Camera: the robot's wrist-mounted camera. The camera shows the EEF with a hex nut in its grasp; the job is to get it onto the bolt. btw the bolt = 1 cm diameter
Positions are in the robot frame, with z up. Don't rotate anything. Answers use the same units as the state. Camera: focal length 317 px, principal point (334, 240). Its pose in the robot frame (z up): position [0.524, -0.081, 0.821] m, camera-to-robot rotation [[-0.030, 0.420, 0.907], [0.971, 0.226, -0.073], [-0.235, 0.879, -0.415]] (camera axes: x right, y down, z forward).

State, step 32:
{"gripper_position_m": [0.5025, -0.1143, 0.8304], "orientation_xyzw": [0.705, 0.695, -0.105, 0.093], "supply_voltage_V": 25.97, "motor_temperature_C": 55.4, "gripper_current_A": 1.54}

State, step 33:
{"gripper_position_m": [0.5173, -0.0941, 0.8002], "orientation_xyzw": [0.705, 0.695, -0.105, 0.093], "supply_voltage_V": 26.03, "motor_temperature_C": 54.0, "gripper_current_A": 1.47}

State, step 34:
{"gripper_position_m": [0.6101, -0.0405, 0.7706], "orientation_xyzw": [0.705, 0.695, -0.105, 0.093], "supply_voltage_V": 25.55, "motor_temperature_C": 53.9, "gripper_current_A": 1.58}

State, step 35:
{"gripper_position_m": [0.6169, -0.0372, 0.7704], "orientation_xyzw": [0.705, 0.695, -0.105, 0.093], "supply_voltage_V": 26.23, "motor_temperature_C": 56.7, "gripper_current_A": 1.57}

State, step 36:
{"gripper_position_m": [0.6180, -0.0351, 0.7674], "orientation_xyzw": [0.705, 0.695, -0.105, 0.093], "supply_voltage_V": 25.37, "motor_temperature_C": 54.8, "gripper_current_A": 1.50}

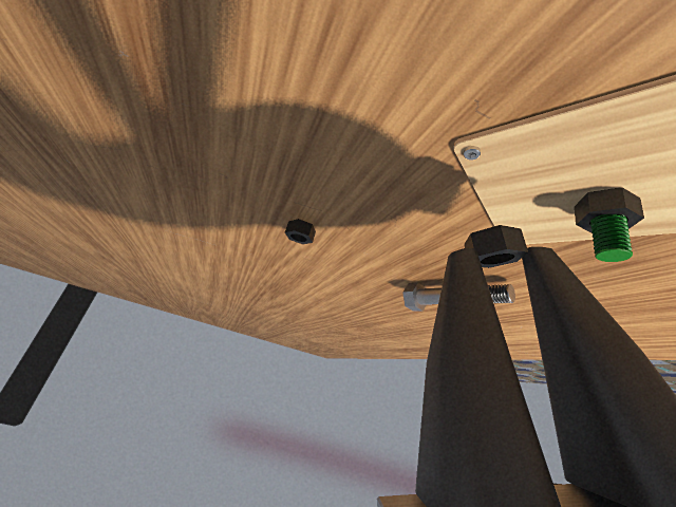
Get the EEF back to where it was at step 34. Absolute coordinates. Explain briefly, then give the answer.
Now at [0.6180, -0.0351, 0.7674]
Move by [-0.0079, -0.0054, 0.0032]
x: 0.6180 - 0.0079 = 0.6101
y: -0.0351 - 0.0054 = -0.0405
z: 0.7674 + 0.0032 = 0.7706
Answer: [0.6101, -0.0405, 0.7706]
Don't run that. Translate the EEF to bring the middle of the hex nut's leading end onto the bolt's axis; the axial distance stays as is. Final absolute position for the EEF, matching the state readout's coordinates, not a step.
[0.6177, 0.0056, 0.7674]
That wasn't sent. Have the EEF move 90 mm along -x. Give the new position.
[0.5280, -0.0351, 0.7674]
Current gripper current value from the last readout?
1.50 A
